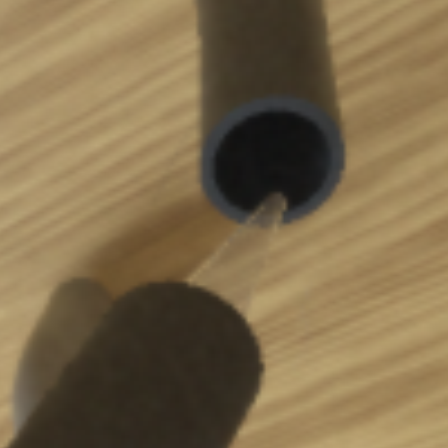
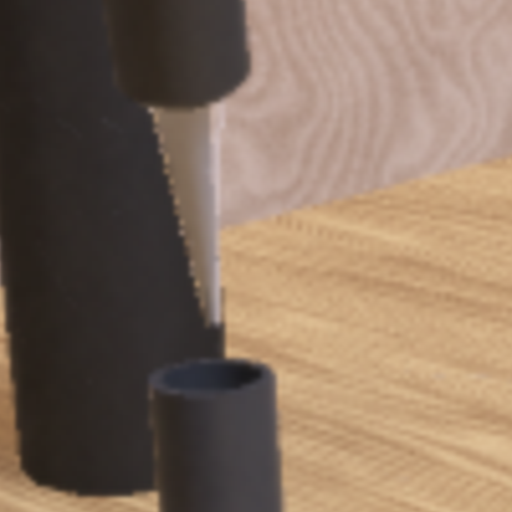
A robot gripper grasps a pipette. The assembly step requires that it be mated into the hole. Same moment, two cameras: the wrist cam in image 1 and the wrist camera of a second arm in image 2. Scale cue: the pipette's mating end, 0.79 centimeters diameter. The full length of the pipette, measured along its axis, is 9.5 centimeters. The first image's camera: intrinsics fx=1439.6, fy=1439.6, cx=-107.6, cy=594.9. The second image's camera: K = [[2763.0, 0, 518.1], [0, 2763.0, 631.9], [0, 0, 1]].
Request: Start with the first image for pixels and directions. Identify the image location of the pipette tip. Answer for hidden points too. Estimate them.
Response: (277, 200)

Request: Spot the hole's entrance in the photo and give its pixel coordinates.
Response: (271, 164)

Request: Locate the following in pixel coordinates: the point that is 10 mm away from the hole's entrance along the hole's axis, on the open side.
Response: (275, 216)

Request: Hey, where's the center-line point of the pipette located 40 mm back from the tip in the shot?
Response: (141, 416)

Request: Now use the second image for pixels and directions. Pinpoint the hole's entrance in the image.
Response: (211, 376)

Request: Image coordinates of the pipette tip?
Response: (211, 322)

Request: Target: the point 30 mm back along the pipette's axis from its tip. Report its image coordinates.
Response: (183, 80)

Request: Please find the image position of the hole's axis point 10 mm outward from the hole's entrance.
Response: (205, 289)

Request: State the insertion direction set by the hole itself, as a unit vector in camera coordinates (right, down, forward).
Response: [0.03, 0.92, 0.38]

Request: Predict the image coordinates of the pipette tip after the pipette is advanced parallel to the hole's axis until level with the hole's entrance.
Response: (215, 375)

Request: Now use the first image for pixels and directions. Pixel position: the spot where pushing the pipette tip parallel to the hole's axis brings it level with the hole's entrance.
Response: (275, 169)

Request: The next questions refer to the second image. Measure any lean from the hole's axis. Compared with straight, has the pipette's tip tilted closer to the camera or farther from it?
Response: Farther from the camera.

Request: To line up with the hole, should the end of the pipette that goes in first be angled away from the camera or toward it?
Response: toward

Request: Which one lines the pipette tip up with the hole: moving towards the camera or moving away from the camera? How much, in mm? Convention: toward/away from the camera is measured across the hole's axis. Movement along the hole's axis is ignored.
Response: towards, 0.5 mm

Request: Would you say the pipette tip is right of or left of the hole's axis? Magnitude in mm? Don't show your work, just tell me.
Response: right, 0.5 mm

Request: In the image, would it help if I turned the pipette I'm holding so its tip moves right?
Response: No

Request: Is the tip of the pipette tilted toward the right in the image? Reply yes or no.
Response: yes

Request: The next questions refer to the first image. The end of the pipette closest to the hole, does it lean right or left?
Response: It leans right.

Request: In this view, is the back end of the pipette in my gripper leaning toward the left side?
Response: Yes
